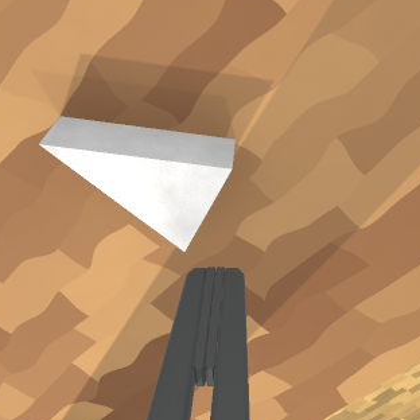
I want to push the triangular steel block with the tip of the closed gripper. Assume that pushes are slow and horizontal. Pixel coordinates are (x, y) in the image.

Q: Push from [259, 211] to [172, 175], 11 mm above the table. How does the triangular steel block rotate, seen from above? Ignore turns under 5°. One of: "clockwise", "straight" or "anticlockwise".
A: straight
